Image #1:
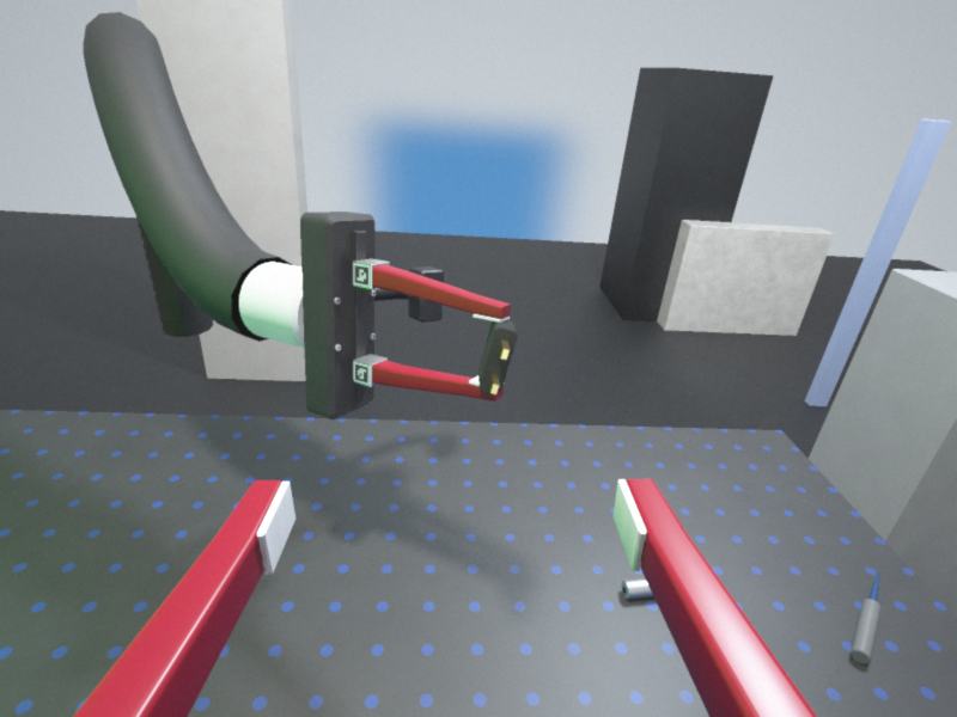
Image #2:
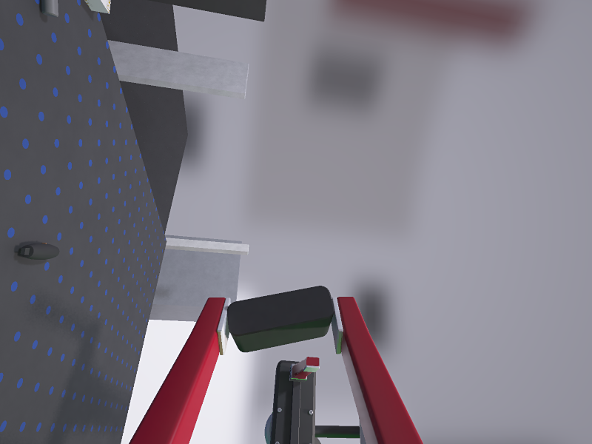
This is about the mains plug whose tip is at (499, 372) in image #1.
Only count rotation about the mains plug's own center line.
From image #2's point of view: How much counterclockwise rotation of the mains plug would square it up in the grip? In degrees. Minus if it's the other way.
-11.0

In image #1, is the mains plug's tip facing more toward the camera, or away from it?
toward

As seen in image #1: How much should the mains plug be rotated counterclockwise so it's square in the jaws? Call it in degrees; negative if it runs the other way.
11.0
